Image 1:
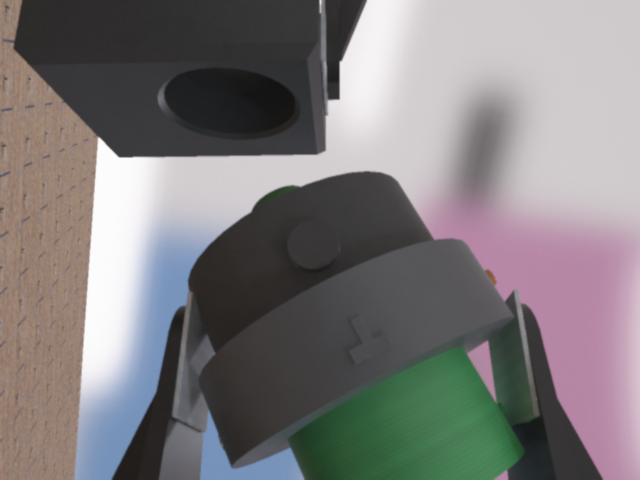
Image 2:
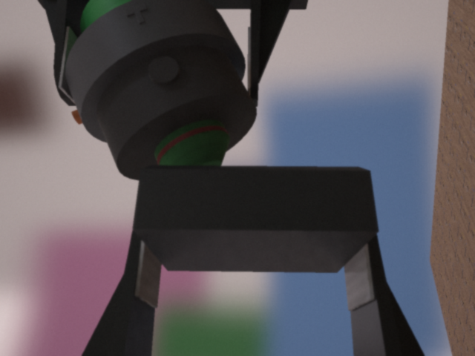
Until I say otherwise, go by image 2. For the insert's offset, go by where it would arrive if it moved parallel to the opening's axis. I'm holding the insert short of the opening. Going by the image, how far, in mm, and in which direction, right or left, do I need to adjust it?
6.2 mm, right
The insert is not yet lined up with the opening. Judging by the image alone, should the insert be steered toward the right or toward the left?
Toward the right
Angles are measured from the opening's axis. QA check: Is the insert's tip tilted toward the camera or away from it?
The tip is tilted 4° away from the camera.
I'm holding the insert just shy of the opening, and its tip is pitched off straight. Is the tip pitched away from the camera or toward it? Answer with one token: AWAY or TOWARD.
AWAY
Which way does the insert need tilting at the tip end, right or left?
Left
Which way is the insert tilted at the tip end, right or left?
Right
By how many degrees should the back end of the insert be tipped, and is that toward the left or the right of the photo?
27°, toward the right.
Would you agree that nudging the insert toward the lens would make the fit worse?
No
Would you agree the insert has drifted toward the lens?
No
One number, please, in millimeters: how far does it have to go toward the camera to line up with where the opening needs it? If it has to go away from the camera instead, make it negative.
+16.8 mm
